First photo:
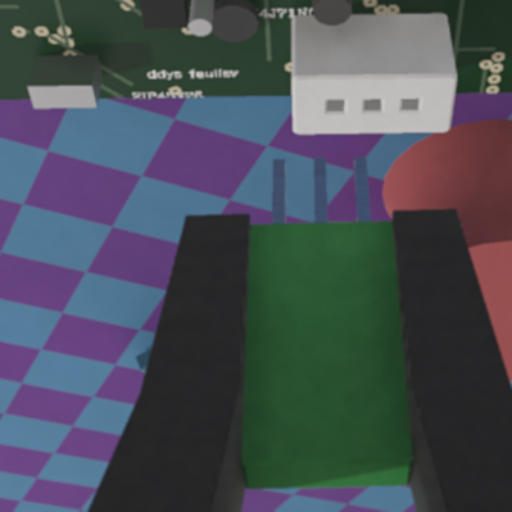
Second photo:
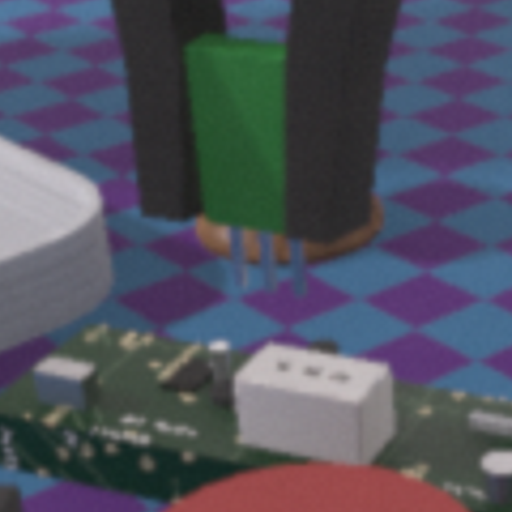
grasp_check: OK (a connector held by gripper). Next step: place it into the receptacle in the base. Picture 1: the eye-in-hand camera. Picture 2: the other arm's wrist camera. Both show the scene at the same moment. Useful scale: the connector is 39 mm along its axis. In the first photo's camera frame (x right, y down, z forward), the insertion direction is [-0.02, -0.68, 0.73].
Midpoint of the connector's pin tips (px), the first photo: (319, 161)
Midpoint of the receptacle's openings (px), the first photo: (373, 106)
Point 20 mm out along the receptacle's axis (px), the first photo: (382, 230)
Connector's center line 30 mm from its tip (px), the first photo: (325, 391)
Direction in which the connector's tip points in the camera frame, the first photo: [-0.02, -0.68, 0.73]
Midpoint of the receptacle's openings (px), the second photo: (312, 370)
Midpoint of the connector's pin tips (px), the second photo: (270, 289)
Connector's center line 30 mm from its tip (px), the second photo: (251, 103)
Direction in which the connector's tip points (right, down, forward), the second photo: [0.01, 0.84, 0.54]
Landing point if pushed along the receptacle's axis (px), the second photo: (277, 355)
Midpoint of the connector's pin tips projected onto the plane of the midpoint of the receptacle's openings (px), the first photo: (318, 94)
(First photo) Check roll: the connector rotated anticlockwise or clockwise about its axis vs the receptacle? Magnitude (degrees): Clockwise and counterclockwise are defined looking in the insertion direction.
Anticlockwise, 1 deg
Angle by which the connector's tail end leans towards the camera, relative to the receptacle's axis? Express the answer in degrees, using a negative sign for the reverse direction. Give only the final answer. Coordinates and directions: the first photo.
0
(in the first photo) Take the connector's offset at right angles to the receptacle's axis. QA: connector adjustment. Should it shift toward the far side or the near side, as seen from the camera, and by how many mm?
Far side, 3 mm
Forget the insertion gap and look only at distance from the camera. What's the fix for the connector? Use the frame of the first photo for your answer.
Move it away from the camera.
